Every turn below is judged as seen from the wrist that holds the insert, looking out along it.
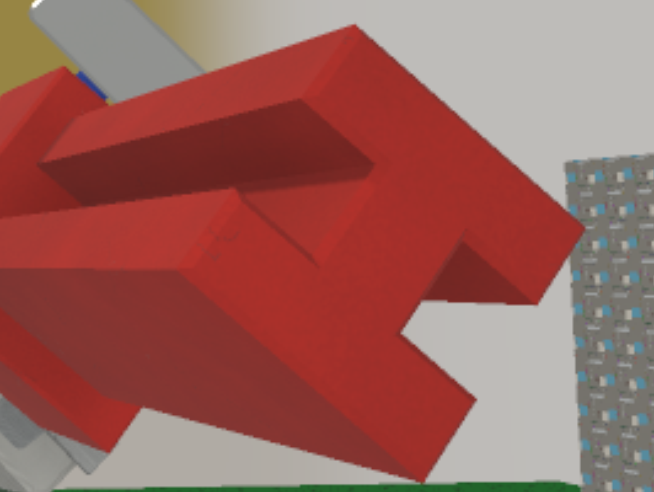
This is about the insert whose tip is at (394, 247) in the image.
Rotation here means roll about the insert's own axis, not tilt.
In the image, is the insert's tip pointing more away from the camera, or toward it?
Toward
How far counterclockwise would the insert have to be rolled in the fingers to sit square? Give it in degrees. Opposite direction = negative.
+7.3
